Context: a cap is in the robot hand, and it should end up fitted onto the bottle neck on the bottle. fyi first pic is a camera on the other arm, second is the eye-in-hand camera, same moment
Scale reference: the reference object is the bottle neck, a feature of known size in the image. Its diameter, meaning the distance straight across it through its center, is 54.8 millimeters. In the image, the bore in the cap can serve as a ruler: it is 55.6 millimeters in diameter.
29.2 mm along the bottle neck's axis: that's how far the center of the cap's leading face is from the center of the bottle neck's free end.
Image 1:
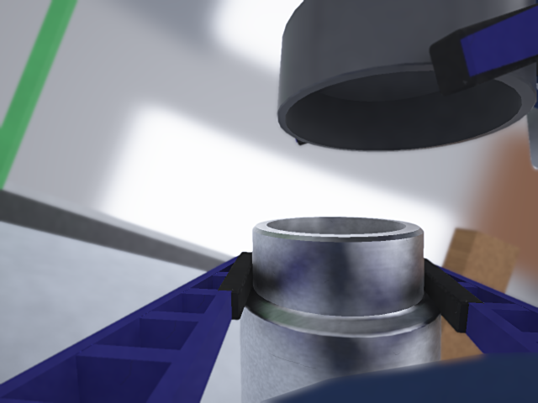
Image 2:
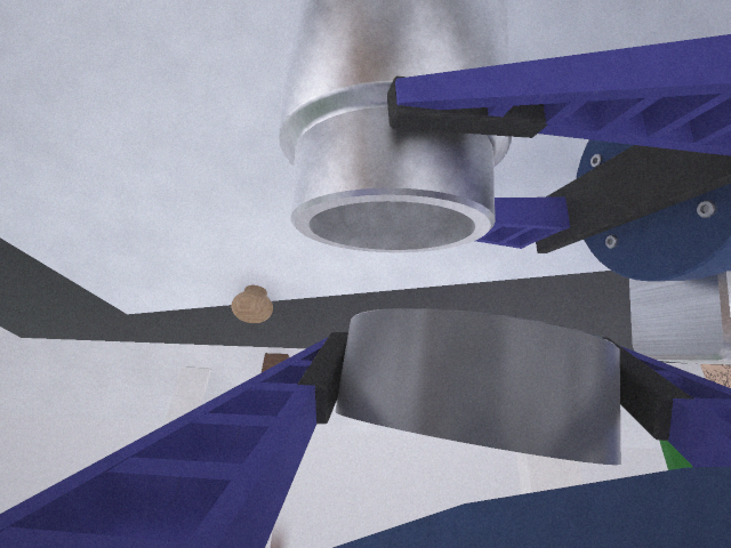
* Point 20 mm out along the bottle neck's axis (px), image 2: [389, 302]
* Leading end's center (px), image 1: [387, 124]
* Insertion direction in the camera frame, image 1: [0.02, 1.00, 0.05]
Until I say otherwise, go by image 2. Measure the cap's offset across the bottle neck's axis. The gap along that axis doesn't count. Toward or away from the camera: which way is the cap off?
Toward the camera
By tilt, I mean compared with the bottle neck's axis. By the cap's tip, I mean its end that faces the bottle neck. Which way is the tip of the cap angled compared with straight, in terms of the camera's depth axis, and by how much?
Away from the camera, 7°
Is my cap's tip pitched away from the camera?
Yes.
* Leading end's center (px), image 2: [473, 339]
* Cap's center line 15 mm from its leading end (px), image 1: [389, 70]
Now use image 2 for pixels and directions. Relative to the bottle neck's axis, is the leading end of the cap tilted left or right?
Right
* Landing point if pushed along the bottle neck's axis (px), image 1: [387, 231]
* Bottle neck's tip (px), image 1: [333, 223]
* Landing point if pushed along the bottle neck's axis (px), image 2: [472, 223]
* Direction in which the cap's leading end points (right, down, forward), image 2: [0.16, -0.95, 0.28]
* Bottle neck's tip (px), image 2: [391, 230]
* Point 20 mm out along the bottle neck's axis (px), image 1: [332, 164]
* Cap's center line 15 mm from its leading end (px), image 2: [468, 403]
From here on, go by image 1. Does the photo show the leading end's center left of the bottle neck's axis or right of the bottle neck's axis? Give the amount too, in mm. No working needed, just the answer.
15.8 mm right
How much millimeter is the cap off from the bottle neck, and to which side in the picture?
15.8 mm to the right
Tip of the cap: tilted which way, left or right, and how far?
2° to the left
